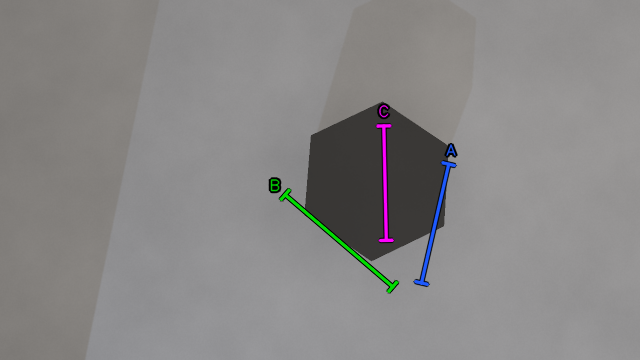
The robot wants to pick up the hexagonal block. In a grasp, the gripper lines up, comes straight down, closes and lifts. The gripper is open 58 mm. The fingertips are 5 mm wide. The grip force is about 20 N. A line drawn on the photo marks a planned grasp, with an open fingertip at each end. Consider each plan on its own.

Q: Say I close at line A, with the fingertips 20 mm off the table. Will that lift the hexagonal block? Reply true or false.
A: false

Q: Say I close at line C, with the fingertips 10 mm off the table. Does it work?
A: No.
